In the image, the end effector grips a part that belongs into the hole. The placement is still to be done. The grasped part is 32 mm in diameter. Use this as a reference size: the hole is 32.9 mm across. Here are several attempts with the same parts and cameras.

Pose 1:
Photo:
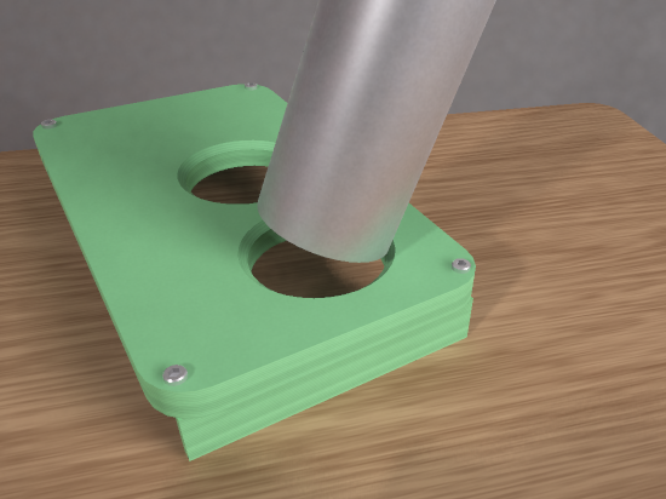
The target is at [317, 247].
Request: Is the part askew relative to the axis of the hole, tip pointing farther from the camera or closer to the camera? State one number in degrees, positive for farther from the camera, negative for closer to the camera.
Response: -7
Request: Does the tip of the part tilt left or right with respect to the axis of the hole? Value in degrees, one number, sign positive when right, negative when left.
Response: -20
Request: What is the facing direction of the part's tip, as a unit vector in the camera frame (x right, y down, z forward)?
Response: [-0.36, 0.81, 0.47]
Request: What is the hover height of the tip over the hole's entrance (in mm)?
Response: 5.9 mm

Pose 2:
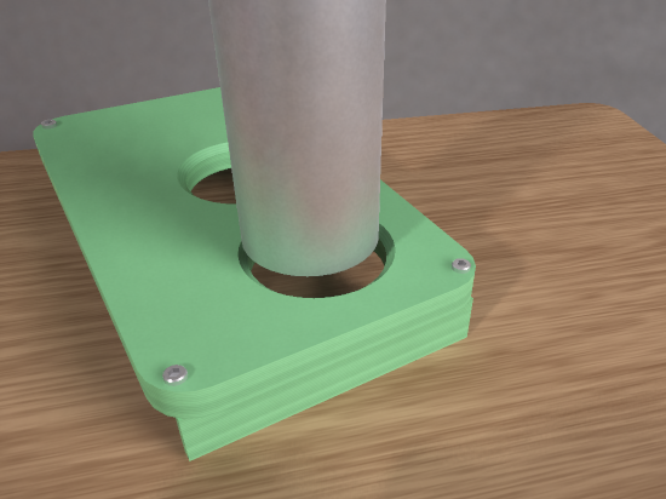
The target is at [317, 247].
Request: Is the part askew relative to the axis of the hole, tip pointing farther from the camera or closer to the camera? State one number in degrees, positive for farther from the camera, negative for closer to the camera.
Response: 0
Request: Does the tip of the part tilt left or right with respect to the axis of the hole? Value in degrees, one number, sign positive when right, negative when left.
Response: 0
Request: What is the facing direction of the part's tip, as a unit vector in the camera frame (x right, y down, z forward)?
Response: [-0.04, 0.77, 0.63]
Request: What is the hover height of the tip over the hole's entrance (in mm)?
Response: 2.8 mm

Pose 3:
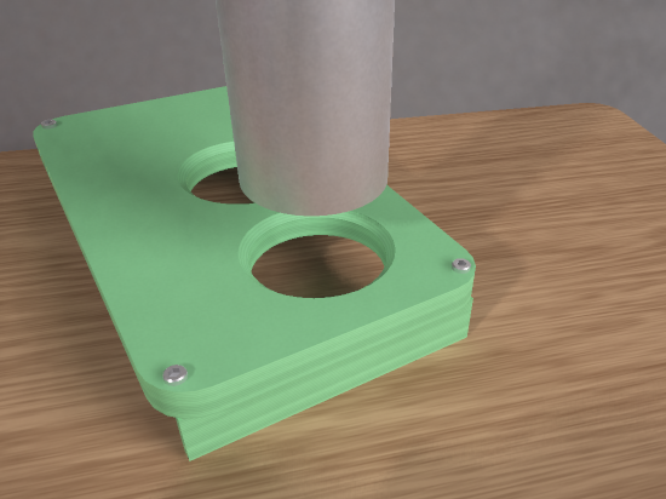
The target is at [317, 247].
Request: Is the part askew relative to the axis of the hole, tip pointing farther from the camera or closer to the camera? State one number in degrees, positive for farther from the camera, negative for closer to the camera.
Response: 0
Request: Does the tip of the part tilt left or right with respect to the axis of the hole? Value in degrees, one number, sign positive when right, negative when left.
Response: 0
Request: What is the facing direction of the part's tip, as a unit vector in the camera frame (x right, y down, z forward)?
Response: [-0.04, 0.77, 0.63]
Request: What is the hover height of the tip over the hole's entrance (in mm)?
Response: 19.1 mm

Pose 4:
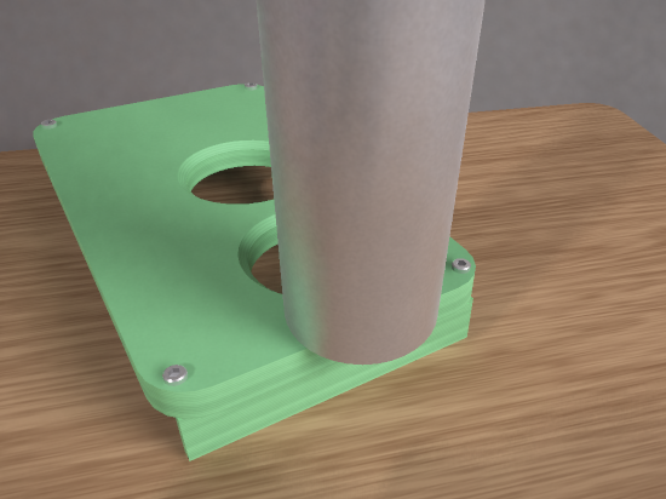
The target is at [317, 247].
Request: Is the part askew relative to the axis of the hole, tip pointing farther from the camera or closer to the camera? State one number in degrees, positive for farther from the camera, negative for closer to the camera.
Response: 4
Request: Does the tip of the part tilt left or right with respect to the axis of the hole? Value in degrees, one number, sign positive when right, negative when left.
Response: -1
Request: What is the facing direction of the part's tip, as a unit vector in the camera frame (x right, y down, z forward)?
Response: [-0.05, 0.73, 0.68]
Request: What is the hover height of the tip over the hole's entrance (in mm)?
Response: 1.2 mm

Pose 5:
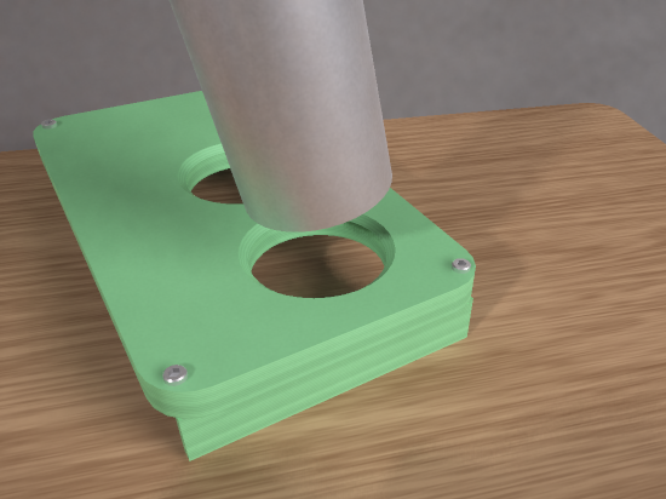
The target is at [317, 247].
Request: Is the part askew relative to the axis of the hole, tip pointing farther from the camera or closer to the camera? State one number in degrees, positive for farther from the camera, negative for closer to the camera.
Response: 1
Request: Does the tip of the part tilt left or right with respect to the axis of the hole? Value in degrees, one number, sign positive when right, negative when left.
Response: 11
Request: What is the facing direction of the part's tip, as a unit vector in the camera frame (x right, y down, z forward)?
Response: [0.15, 0.74, 0.66]
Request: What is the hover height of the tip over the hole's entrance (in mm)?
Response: 18.8 mm
